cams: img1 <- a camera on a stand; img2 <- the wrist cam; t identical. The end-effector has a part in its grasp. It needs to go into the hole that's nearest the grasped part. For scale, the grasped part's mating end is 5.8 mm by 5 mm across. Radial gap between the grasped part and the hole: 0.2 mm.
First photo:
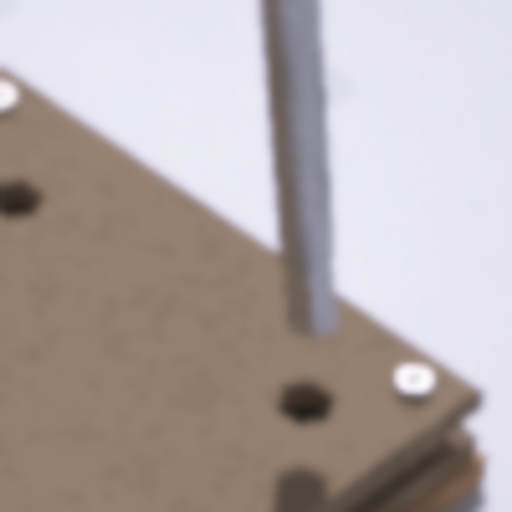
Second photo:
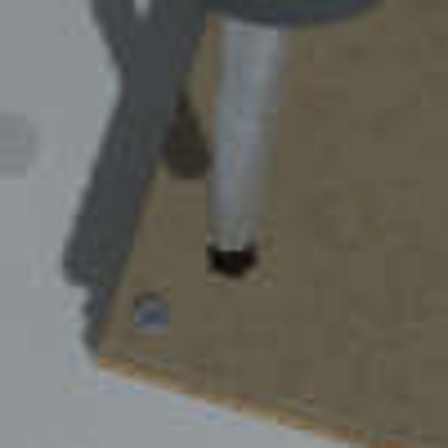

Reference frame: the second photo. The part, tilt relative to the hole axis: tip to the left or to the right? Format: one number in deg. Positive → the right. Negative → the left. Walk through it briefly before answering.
Tip at [230, 231]
30 mm back along its center line: [246, 118]
If it were straight, that would be at [226, 161]
The difference has a component of 20.2 px to the right
At about 10.89 px/mm, that's 20.2 / 10.89 = 1.9 mm
Its back end leans asin(1.9 / 30) = 4° that way, so its tip points to the left
Answer: -4

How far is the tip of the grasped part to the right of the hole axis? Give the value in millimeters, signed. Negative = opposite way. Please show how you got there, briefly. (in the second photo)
Tip at [230, 231], hole at [230, 251]
Gap along the axis ≈ 11.4 mm
Pushed straight in, it lands at [231, 251]
Its miss has a component of 1.0 px to the right
Scale that way ≈ 8.41 px/mm
Offset = 1.0 / 8.41 = 0.1 mm
Answer: 0.1

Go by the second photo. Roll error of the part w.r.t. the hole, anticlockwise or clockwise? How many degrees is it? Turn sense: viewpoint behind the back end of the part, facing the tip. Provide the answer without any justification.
Anticlockwise, 18°

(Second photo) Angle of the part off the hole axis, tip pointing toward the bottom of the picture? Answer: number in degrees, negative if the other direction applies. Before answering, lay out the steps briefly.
Tip at [230, 231]
30 mm back along its center line: [246, 118]
If it were straight, that would be at [226, 161]
The difference has a component of 44.6 px toward the top of the picture
At about 10.55 px/mm, that's 44.6 / 10.55 = 4.2 mm
Its back end leans asin(4.2 / 30) = 8° that way, so its tip points toward the bottom of the picture
Answer: 8
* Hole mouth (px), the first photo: [305, 402]
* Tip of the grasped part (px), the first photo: [312, 321]
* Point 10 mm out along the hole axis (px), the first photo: [312, 332]
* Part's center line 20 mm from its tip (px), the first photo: [302, 182]
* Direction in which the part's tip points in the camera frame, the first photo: [0.06, 0.55, 0.83]
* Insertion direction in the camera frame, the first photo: [-0.06, 0.63, 0.77]
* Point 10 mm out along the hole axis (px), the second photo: [229, 233]
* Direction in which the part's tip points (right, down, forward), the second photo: [-0.12, 0.28, 0.95]
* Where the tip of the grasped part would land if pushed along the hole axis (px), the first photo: [304, 402]
